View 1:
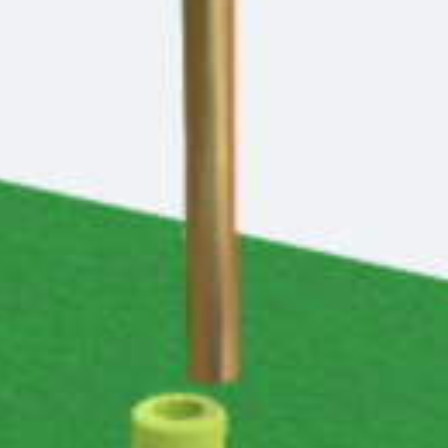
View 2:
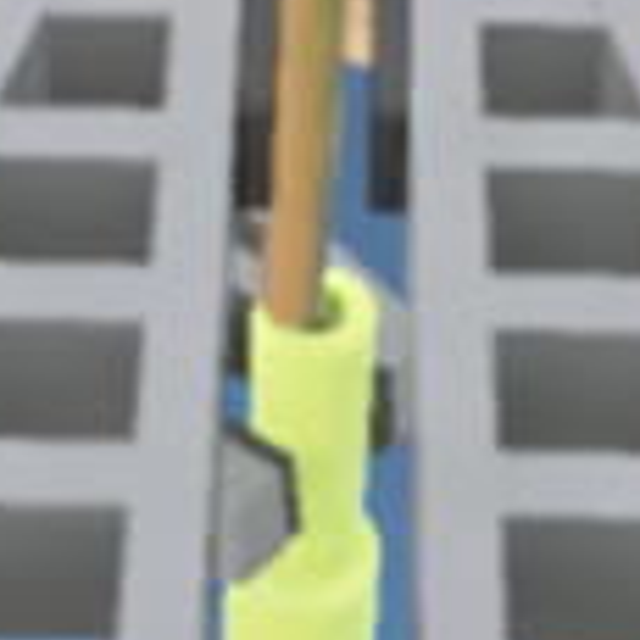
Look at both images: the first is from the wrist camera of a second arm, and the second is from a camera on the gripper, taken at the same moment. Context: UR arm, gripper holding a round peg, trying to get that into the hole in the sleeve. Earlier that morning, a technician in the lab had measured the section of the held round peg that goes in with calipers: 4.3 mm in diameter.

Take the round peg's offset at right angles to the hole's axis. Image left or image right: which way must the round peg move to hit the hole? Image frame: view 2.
Image right

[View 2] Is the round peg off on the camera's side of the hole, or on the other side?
the camera's side
